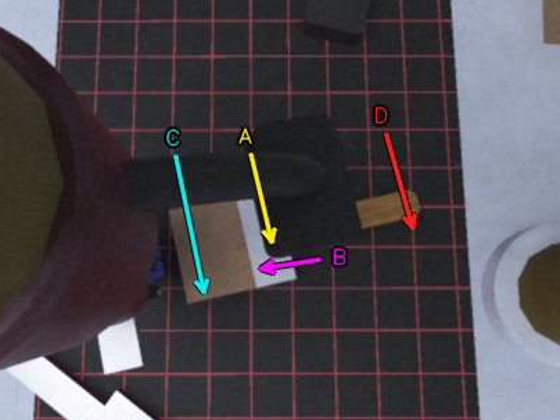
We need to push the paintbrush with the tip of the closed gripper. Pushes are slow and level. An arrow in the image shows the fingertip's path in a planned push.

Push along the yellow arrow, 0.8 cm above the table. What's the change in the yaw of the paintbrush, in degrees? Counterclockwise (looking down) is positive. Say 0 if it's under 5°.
0

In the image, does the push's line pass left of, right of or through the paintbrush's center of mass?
Through it

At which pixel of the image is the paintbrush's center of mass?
(270, 236)

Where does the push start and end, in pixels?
From (251, 154) to (271, 241)
